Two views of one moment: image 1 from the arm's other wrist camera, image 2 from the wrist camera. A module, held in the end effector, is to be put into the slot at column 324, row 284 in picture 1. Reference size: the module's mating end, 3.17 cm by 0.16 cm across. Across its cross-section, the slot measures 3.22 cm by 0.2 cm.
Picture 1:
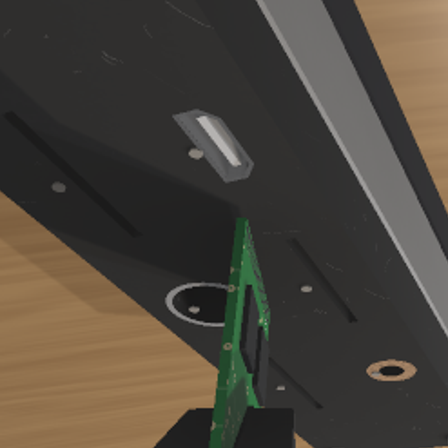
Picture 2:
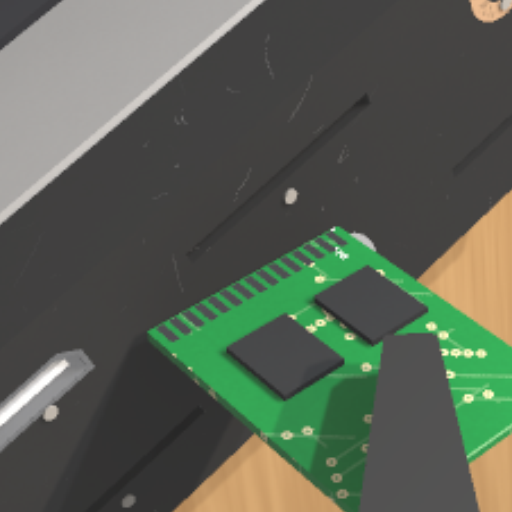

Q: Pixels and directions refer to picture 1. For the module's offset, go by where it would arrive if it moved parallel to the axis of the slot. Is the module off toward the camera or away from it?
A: toward

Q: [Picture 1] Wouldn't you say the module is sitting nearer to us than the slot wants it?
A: Yes

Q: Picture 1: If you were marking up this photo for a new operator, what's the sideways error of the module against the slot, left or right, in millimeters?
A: Left, 13.1 mm

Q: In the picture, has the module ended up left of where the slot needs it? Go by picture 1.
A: Yes

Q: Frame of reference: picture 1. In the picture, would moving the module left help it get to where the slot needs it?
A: No

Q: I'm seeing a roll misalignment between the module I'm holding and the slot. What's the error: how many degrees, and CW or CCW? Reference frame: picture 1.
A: 19° CW
